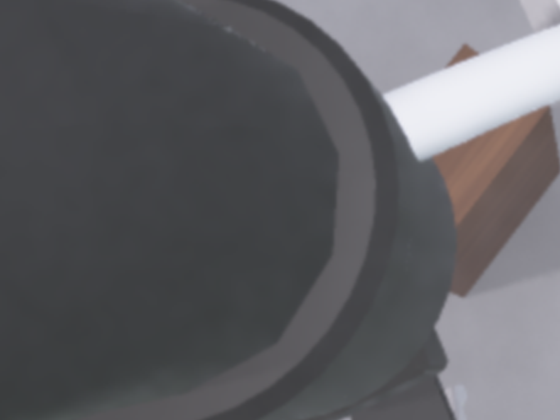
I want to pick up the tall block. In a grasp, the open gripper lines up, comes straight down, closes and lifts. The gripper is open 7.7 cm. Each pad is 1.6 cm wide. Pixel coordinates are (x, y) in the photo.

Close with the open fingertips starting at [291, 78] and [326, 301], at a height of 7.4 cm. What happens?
The fingers miss it, and close on air.
